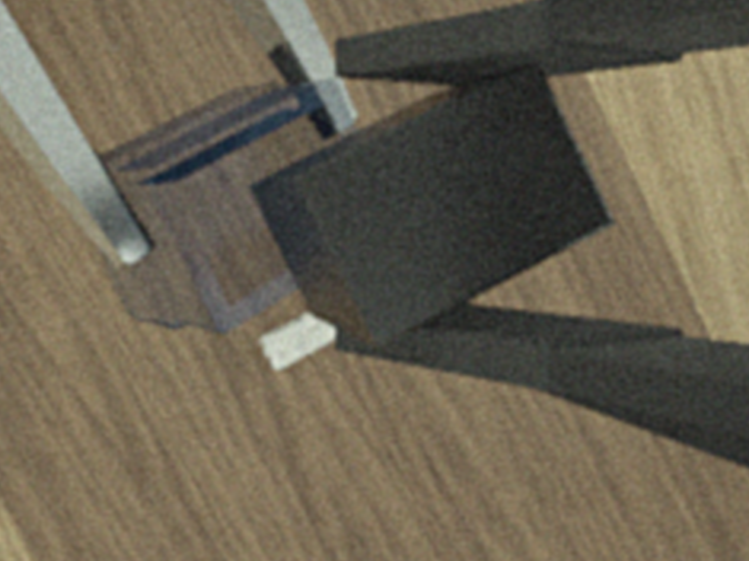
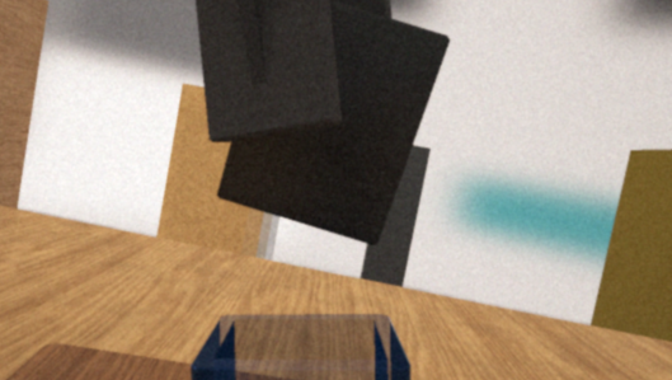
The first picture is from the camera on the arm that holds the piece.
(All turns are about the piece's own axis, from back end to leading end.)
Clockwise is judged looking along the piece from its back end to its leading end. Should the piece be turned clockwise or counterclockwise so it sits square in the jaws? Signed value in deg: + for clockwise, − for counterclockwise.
26
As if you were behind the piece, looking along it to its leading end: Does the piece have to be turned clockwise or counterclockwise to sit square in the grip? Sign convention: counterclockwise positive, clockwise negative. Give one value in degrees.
-26
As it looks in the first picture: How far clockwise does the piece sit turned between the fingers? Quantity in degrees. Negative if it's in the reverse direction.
-26
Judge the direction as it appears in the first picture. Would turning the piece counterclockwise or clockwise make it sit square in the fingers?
clockwise
